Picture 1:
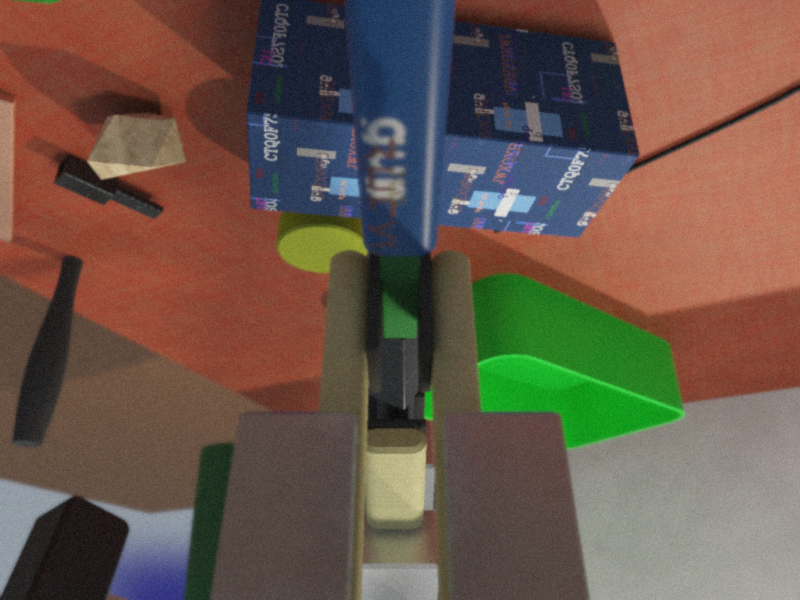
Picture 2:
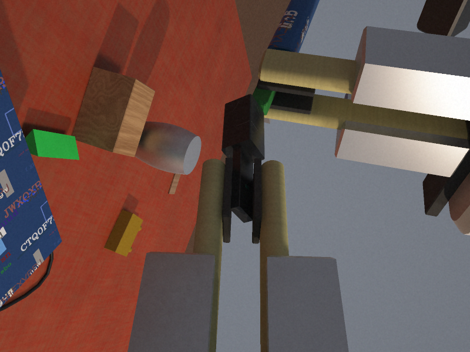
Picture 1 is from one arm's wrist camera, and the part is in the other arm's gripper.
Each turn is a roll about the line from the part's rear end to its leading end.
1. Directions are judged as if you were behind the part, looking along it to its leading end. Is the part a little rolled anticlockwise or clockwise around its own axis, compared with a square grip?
Anticlockwise

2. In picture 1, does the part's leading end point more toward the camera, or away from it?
Toward
